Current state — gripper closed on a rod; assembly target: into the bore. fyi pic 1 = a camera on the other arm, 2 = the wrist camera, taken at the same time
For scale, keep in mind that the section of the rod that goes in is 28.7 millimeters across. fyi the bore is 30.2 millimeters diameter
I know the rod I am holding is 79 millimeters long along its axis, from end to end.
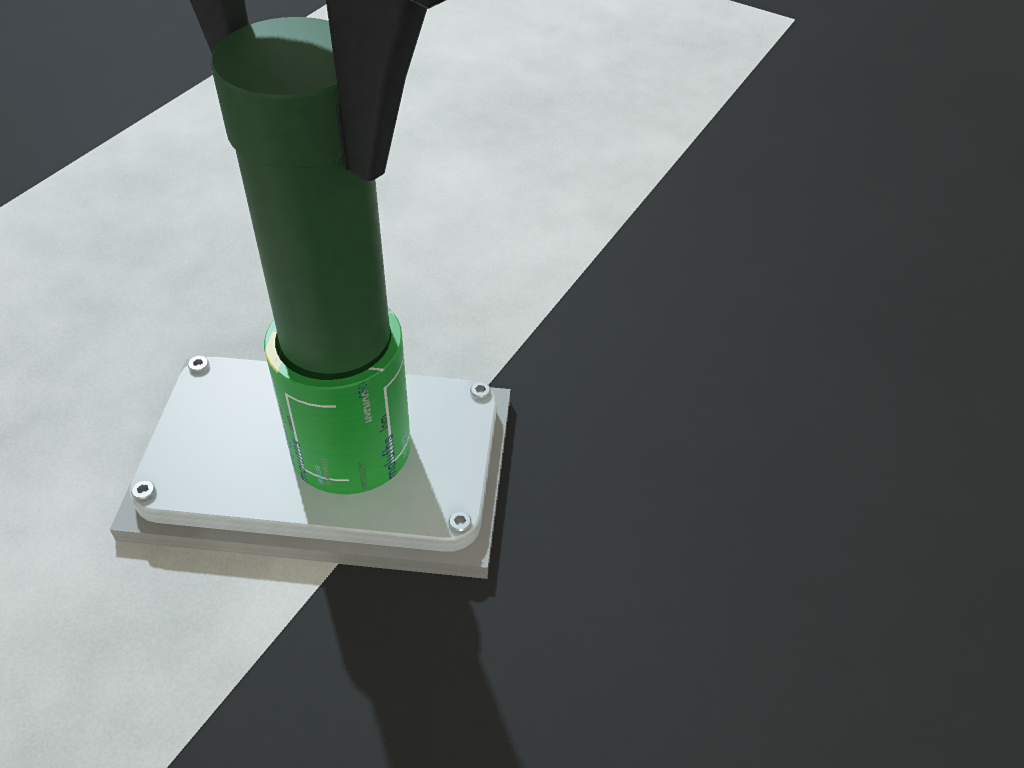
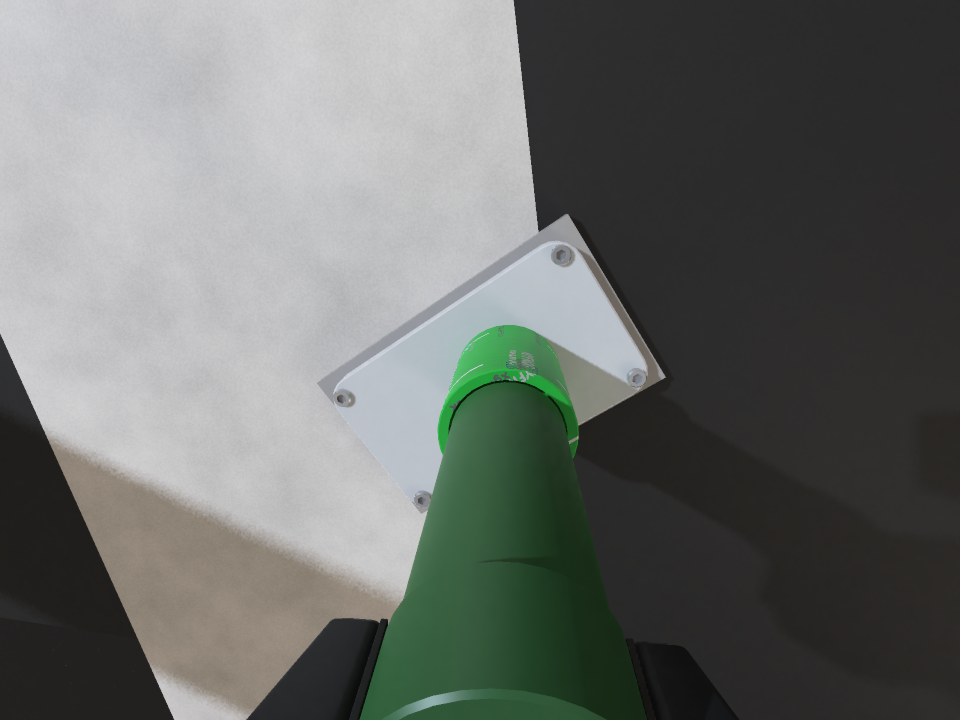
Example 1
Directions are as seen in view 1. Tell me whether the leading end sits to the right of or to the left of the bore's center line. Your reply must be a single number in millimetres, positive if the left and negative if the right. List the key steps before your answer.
Leading end at [334, 332], bore at [333, 336]
Gap along the axis ≈ 1.2 mm
Pushed straight in, it lands at [335, 335]
Its miss has a component of 2.1 px to the right
Scale that way ≈ 3.88 px/mm
Offset = 2.1 / 3.88 = 0.5 mm
Final answer: -0.5

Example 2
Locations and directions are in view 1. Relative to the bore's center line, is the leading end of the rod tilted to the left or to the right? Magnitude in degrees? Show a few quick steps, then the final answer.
Leading end at [334, 332]
50 mm back along its center line: [309, 173]
If it were straight, that would be at [309, 173]
The difference has a component of 0.4 px to the left
At about 4.61 px/mm, that's 0.4 / 4.61 = 0.1 mm
Its tail end leans asin(0.1 / 50) = 0° that way
Final answer: 0 degrees

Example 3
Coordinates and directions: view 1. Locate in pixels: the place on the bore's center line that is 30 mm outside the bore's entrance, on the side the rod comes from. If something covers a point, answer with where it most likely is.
[319, 248]

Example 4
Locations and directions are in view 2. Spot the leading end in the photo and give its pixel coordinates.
[507, 435]

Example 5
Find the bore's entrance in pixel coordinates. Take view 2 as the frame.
[507, 436]

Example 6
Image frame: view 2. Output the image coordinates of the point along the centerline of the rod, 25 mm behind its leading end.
[506, 492]

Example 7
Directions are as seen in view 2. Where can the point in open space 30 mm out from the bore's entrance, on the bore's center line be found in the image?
[506, 506]

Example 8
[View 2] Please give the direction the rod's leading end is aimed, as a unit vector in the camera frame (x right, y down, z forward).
[0.06, -0.30, 0.95]

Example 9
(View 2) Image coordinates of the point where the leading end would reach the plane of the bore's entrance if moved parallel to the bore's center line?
[507, 433]

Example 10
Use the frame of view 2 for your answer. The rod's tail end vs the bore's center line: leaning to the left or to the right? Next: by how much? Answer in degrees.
0 degrees
